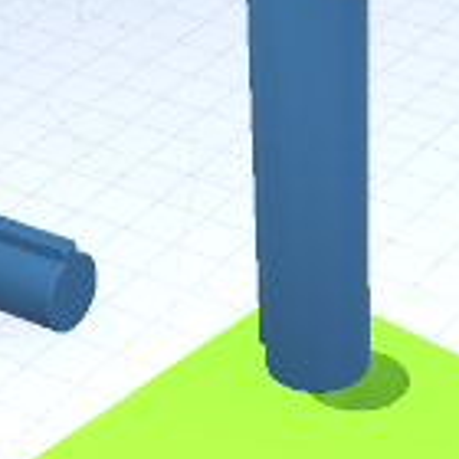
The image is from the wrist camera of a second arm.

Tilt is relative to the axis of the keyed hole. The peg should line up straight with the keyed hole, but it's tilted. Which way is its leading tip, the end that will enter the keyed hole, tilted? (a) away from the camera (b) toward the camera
b
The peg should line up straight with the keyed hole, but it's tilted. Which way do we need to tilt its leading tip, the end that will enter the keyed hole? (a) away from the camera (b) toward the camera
a
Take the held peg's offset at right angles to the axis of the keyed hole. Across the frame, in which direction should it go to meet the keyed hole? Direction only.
right
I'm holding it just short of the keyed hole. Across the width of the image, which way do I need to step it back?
To the right.
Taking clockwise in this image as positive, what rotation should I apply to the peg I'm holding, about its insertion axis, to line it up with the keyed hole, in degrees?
-4°
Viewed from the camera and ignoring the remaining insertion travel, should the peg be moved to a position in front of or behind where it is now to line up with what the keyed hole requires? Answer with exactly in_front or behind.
in_front
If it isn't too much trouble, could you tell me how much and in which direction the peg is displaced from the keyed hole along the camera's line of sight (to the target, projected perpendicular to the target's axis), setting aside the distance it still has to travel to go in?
2.4 mm away from the camera
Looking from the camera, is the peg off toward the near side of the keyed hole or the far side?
Far side
